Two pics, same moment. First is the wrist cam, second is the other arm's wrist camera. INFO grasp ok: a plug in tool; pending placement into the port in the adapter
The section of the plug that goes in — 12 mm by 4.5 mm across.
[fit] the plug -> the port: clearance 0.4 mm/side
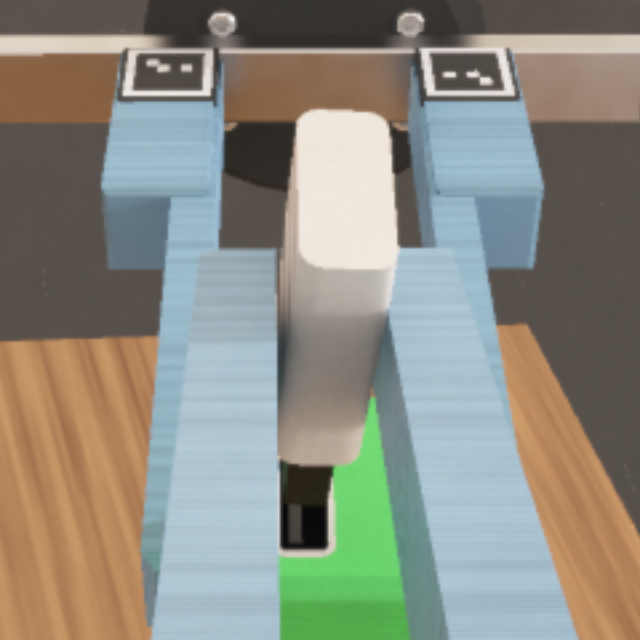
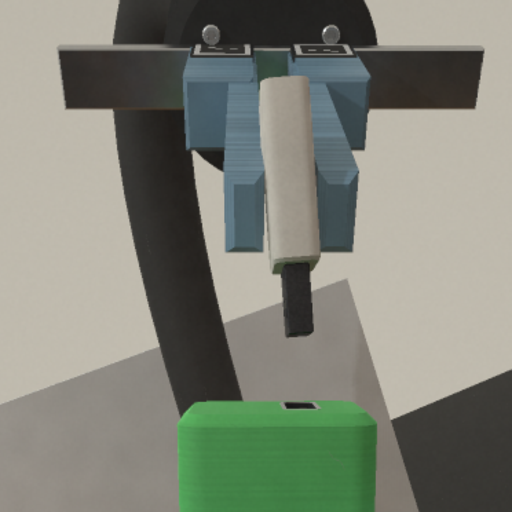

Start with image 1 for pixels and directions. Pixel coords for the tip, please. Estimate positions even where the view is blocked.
(304, 455)
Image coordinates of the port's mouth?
(303, 501)
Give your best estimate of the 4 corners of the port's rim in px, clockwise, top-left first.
(279, 454), (325, 453), (328, 550), (279, 551)
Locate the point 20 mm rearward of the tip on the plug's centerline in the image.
(322, 338)
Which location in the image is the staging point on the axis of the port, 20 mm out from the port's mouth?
(305, 386)
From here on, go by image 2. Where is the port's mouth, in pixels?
(299, 405)
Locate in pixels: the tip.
(299, 335)
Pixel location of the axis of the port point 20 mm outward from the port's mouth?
(300, 292)
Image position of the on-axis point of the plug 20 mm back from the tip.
(291, 221)
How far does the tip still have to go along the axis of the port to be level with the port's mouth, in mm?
12 mm
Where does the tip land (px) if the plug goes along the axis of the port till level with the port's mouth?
(298, 404)
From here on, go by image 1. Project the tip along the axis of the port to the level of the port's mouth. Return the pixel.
(303, 524)
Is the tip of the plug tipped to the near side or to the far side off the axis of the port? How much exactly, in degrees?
far side, 3°
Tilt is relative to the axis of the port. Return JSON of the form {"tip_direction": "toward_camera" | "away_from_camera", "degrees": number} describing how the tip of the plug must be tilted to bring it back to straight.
{"tip_direction": "toward_camera", "degrees": 3}
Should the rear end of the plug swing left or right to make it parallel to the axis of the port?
left
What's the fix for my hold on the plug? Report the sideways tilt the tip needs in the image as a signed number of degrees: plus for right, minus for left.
4°
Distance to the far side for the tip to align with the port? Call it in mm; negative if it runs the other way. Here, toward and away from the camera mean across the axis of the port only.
3
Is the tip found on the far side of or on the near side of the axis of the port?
near side
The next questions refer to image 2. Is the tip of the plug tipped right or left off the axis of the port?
right
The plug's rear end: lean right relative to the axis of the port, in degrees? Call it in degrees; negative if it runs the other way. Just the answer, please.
-4
